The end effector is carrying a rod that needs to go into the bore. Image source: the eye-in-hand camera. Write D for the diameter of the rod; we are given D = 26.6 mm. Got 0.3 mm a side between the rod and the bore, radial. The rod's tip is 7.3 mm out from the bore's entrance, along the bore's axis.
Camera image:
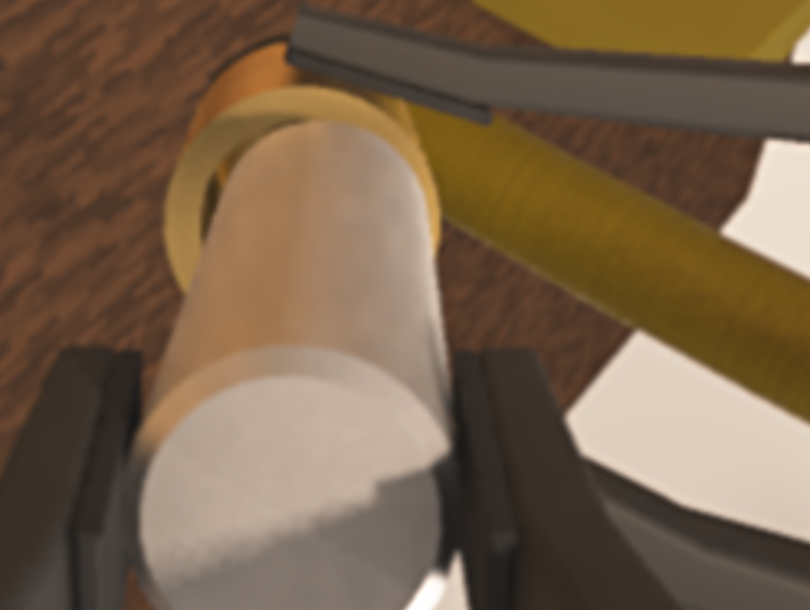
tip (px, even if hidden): [323, 220]
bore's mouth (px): [302, 223]
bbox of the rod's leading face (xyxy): [233, 132, 413, 307]
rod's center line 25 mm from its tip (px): [317, 277]
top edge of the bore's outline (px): [302, 121]
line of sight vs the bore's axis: 13.4°
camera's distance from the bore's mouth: 23.2 cm
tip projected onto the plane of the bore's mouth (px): [322, 207]
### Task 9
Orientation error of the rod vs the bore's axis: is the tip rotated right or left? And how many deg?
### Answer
2.3° right
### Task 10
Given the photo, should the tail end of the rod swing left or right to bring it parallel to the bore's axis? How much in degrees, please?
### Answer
2.3° right
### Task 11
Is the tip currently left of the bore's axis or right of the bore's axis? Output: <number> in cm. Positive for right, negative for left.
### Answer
0.27
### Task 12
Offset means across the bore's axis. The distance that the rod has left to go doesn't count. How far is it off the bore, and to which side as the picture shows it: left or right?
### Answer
2.7 mm to the right
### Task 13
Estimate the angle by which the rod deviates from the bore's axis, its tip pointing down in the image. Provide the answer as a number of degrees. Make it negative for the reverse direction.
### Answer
-1.5
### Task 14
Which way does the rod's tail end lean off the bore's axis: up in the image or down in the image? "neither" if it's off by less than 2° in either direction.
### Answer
neither
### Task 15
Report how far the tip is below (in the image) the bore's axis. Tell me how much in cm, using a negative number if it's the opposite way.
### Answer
-0.21
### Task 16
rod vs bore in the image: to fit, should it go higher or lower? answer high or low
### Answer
low
